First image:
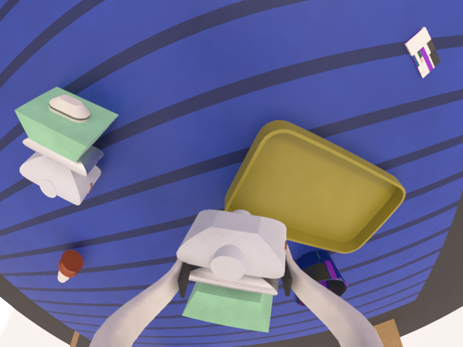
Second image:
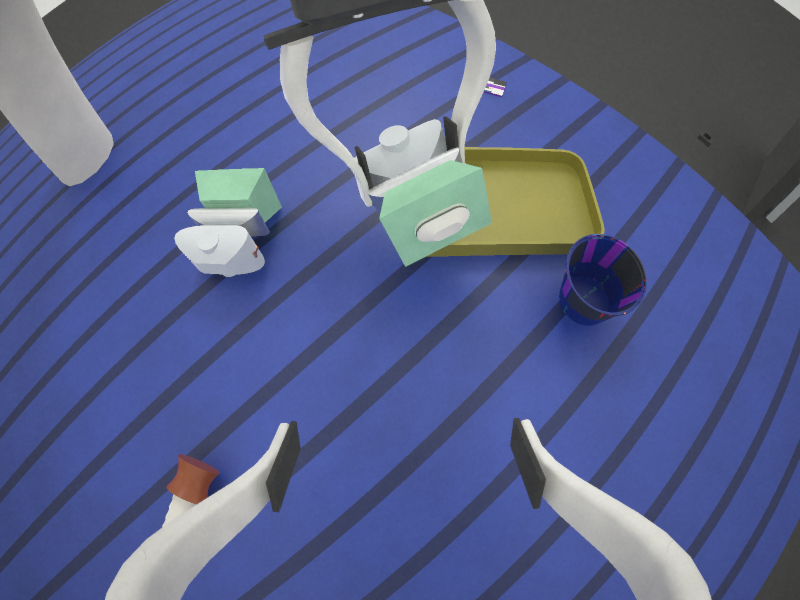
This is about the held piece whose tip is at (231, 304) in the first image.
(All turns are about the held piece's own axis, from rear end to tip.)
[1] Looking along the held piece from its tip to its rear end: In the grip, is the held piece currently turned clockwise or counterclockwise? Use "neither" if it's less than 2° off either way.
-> Counterclockwise

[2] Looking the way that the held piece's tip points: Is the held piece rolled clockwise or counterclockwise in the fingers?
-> Clockwise

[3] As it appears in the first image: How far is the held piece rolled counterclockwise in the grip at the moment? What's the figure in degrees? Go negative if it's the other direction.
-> -12

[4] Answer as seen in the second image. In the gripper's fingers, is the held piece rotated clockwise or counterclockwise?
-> Counterclockwise
